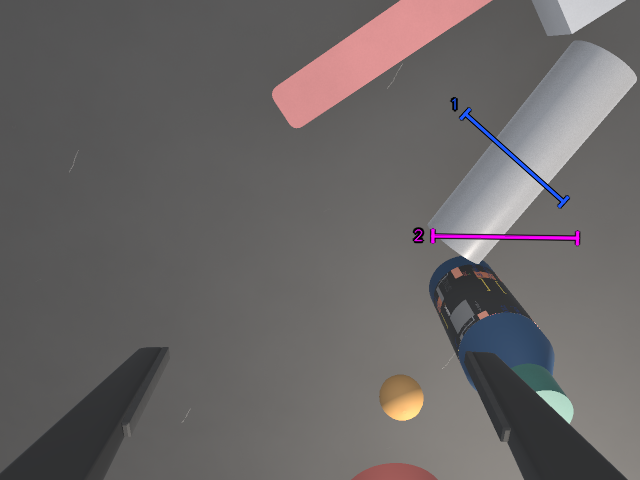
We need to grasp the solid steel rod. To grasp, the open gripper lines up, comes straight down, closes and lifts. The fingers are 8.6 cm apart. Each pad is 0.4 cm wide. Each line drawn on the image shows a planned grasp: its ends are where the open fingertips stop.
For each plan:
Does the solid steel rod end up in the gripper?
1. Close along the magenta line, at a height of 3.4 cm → No.
